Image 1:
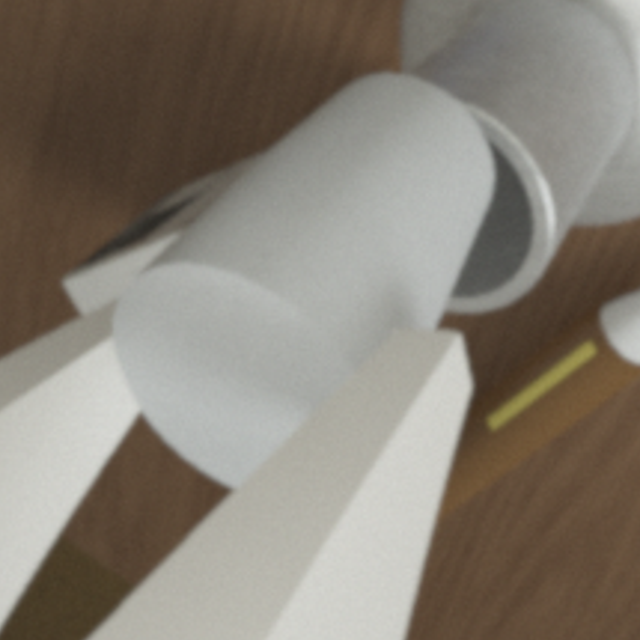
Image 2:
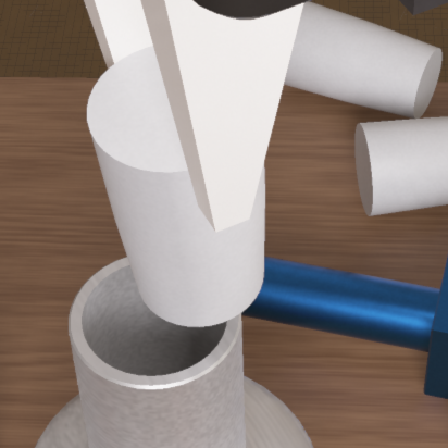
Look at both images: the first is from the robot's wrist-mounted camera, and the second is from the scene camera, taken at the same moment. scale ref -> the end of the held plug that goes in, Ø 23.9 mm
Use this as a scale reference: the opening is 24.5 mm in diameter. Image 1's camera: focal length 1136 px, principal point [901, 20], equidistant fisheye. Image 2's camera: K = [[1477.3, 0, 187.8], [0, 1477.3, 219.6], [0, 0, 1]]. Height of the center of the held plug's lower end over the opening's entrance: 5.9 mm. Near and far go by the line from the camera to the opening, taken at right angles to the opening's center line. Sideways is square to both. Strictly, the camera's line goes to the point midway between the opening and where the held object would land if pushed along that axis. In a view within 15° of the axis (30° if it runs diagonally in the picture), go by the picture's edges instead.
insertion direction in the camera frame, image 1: [0.01, -0.29, 0.96]
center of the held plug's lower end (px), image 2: [200, 274]
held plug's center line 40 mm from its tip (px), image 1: [245, 382]
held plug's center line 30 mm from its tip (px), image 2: [182, 156]
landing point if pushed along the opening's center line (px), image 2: [201, 296]
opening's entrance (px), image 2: [154, 316]
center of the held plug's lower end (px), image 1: [405, 160]

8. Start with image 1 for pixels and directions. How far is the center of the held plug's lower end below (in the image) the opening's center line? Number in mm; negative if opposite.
-6.5

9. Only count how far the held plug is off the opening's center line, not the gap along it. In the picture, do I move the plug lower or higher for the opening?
Move it lower in the picture.
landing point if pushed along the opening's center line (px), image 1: [425, 140]
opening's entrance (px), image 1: [438, 209]

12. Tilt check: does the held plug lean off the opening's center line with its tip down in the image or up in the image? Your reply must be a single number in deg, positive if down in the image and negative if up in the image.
-4
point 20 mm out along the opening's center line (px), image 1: [369, 292]
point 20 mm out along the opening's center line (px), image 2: [146, 238]
